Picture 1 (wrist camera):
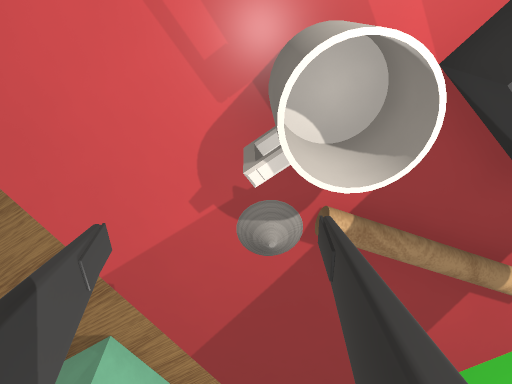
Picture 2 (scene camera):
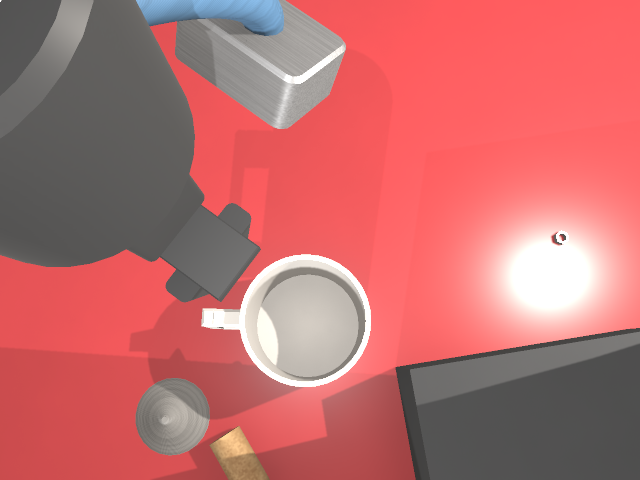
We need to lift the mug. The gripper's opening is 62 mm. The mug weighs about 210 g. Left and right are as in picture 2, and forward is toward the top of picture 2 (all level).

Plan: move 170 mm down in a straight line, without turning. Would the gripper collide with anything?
Yes
